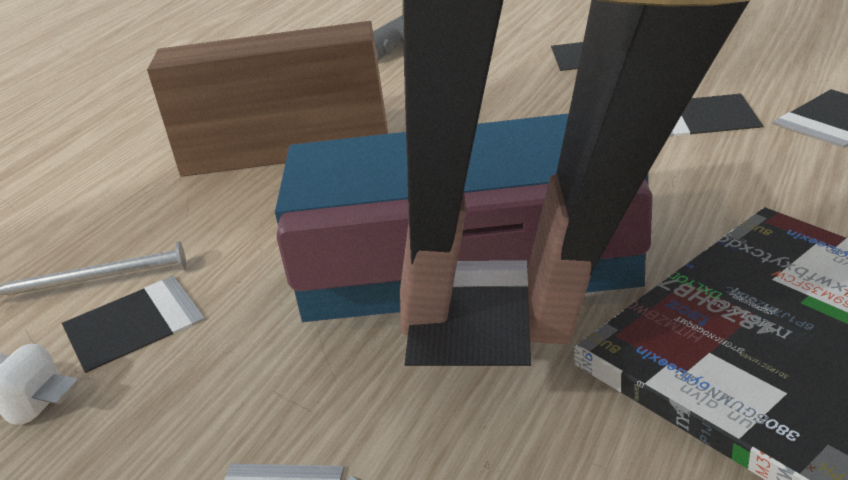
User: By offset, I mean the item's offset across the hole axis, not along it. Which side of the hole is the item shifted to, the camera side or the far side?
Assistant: The far side, 2.2 mm.

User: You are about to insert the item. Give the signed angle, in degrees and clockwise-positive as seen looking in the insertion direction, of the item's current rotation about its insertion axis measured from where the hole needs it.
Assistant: +3°

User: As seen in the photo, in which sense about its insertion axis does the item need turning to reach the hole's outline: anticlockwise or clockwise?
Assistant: anticlockwise

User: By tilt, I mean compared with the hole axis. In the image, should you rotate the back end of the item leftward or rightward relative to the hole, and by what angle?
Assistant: Rightward, 6°

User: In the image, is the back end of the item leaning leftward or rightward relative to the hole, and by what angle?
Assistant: Leftward, 6°

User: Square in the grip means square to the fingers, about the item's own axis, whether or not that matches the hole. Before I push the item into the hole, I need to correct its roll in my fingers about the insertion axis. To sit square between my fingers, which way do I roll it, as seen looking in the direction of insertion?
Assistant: Clockwise

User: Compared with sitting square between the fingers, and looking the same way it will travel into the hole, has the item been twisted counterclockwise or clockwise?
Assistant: counterclockwise

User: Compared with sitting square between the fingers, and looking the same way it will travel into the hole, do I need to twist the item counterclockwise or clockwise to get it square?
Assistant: clockwise

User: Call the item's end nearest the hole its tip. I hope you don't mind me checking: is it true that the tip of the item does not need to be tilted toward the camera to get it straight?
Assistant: Yes

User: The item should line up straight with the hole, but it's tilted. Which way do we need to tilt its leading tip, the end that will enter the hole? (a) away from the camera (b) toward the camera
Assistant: a
